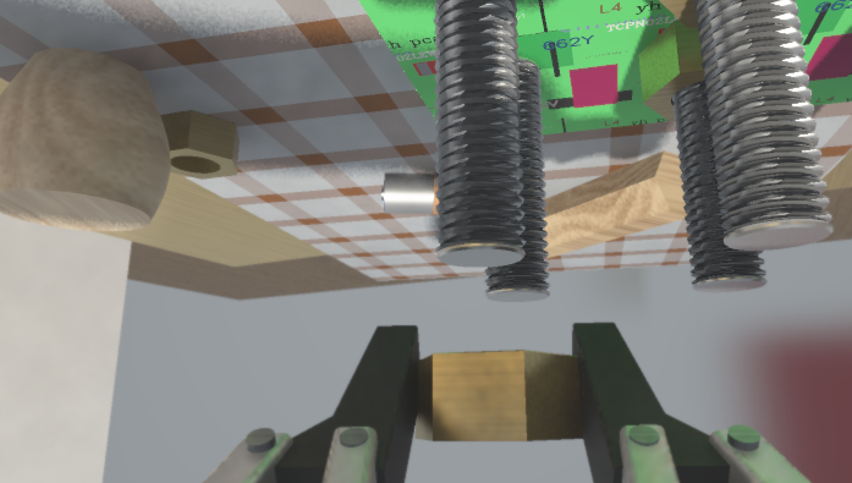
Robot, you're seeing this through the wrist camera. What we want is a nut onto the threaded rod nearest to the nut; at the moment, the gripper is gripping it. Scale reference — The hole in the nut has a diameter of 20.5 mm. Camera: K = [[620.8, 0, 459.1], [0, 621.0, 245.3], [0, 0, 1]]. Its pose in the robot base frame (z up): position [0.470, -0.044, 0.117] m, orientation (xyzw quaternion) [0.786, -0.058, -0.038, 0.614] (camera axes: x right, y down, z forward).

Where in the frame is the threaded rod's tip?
[480, 258]
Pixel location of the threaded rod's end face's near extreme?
[480, 248]
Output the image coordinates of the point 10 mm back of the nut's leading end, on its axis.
[495, 405]
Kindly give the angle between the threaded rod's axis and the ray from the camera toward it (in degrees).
77
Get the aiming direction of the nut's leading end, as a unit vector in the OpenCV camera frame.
[-0.01, -0.96, 0.27]
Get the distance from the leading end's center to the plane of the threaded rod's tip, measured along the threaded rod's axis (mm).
20.9
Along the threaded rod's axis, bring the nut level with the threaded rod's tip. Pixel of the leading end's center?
[492, 266]
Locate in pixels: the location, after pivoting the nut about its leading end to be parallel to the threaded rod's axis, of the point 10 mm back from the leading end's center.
[496, 405]
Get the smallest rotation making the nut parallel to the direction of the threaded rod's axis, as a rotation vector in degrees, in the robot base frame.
[2, 0, 0]
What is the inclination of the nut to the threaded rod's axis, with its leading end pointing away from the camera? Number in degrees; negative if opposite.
2
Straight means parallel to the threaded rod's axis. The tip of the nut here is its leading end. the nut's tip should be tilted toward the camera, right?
yes
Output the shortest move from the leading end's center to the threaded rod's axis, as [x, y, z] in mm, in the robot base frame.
[-1.9, 8.2, 0.0]
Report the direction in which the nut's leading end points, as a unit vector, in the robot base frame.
[0.00, -0.03, -1.00]
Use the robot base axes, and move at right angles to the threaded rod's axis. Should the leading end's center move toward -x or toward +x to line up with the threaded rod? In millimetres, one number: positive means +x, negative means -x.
-1.9
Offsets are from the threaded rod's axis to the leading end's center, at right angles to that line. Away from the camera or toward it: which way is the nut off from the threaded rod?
away
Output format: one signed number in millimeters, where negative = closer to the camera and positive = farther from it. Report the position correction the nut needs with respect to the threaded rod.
-8.0
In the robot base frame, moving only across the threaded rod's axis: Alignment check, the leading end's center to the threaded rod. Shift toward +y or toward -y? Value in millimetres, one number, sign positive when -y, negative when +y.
-8.2
